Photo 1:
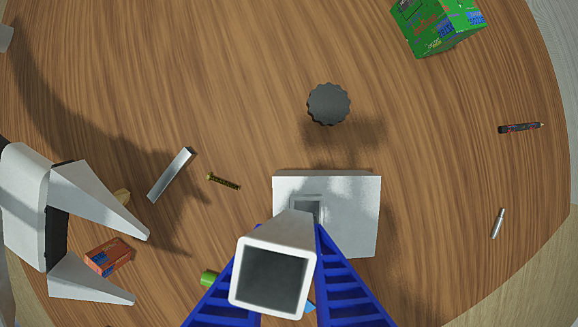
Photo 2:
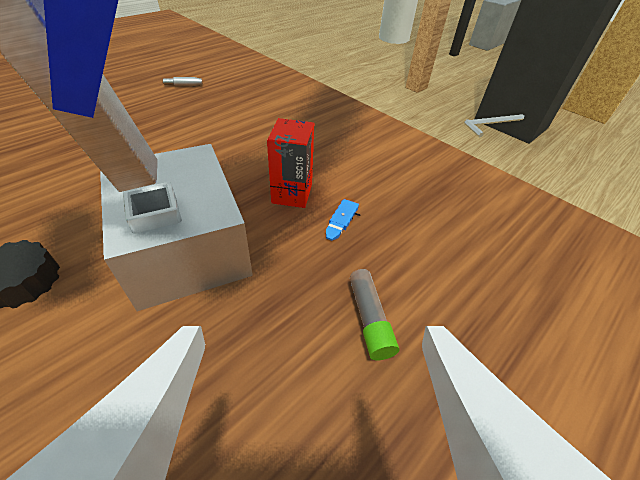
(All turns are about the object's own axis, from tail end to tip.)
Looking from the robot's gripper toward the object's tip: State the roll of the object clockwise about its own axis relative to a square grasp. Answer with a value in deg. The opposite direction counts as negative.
11

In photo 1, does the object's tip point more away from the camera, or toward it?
Away

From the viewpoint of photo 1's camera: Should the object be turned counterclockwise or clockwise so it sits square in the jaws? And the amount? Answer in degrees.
Counterclockwise, 11 degrees
